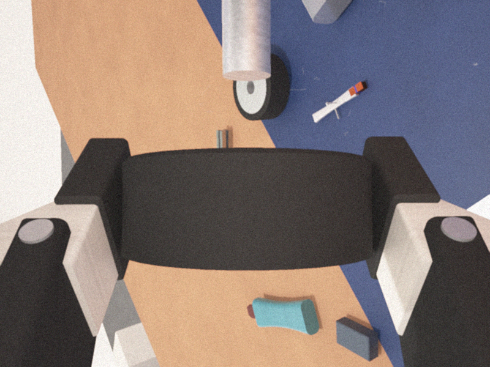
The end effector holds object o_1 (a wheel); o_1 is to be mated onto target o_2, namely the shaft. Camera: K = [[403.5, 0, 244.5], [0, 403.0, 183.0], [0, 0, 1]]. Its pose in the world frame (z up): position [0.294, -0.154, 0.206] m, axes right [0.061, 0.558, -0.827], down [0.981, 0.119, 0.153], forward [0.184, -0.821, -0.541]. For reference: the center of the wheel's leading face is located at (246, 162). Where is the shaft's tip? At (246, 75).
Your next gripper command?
Swing the wheel's rear end 5° further from the camera, pivoting on its leading end. Then guide it straight on.

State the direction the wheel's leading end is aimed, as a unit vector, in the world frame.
[-0.97, -0.15, -0.17]

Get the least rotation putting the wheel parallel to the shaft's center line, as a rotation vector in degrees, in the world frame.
[0, 3, -4]

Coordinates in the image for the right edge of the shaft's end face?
(270, 75)

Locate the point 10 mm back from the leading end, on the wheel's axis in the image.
(246, 212)

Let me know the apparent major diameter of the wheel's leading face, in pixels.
248 px

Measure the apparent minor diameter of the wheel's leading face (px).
24 px

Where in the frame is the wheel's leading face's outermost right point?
(366, 162)

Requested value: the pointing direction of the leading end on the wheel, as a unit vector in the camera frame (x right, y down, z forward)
[0.00, -1.00, 0.04]

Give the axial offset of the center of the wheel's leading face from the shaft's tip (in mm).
17.1 mm

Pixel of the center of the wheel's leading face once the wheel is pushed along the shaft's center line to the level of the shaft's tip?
(246, 75)

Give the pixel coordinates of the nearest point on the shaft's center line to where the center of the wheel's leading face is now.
(247, 162)
